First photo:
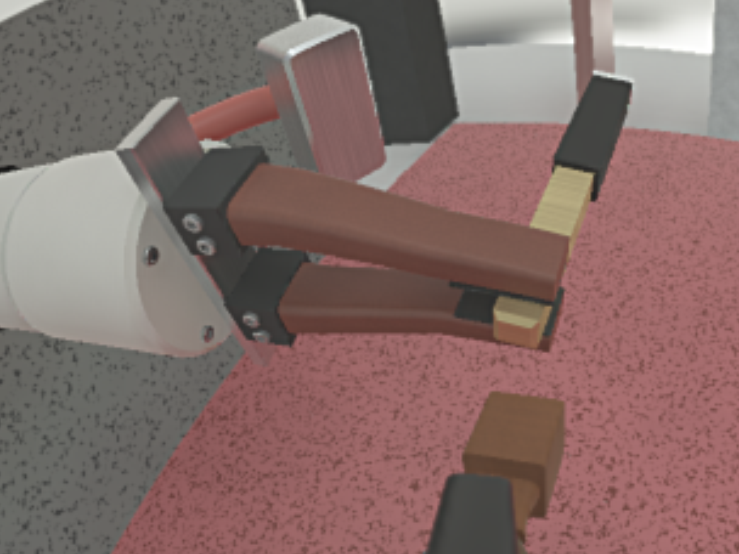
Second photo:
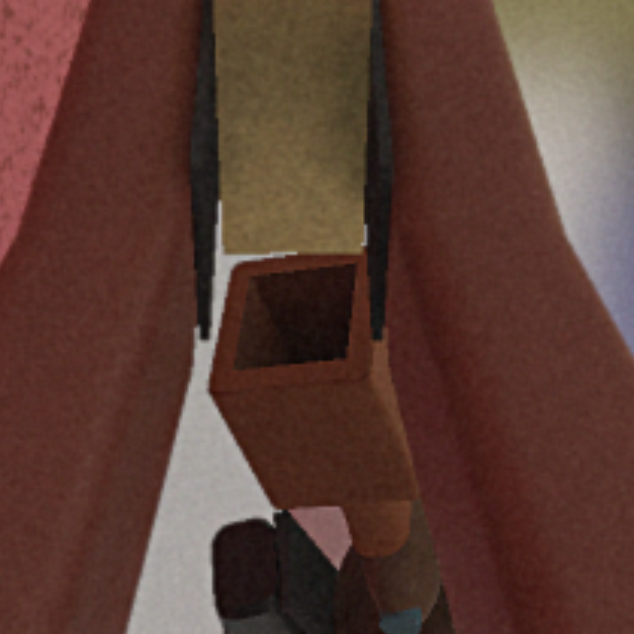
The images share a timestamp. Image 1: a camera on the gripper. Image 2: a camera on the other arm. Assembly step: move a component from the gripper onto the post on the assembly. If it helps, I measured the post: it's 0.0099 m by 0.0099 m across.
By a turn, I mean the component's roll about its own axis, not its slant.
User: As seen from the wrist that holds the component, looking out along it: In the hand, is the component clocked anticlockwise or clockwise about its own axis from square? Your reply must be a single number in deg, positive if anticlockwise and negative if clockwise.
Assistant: 9

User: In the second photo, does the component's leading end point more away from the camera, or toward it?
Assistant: Toward

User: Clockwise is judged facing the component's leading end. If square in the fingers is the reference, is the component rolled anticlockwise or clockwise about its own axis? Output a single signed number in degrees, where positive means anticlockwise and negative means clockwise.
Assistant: -9
